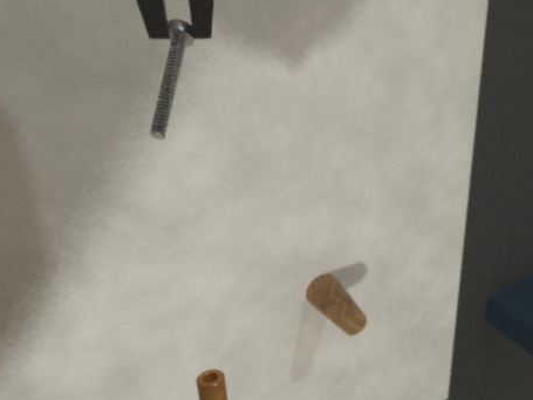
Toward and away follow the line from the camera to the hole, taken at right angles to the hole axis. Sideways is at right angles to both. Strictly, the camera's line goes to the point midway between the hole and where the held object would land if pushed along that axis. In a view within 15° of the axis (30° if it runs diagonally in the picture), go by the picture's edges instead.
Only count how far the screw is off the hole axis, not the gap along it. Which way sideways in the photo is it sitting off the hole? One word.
left
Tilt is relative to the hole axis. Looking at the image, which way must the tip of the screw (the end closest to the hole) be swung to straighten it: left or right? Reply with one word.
right
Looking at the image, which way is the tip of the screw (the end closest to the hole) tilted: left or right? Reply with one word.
left
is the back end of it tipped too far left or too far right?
right
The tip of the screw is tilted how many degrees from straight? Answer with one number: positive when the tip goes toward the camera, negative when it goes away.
+29°
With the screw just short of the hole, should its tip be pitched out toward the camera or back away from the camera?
Back away from the camera
